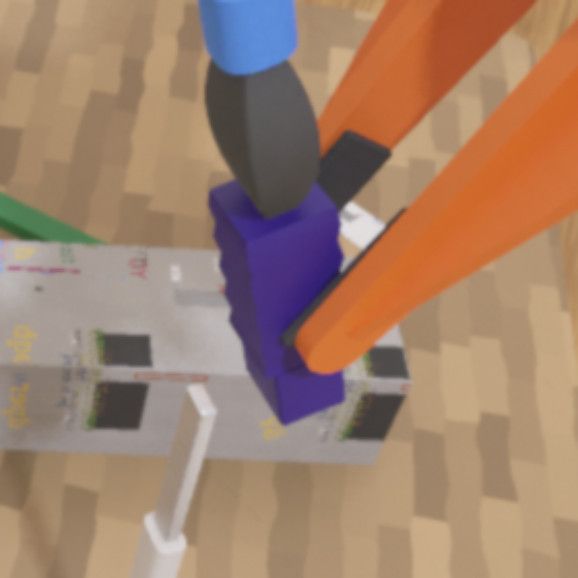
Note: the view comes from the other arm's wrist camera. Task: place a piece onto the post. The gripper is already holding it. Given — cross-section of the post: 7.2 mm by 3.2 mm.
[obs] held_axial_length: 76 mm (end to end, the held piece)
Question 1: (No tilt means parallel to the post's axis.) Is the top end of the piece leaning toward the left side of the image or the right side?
Left side
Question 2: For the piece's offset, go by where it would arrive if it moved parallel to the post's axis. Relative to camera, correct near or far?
Far
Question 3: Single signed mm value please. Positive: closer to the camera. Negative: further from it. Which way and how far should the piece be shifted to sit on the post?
-2.9
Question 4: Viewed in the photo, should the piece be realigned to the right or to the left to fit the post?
Left
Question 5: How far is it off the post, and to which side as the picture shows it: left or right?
14.3 mm to the right
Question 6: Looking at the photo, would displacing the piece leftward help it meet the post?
Yes
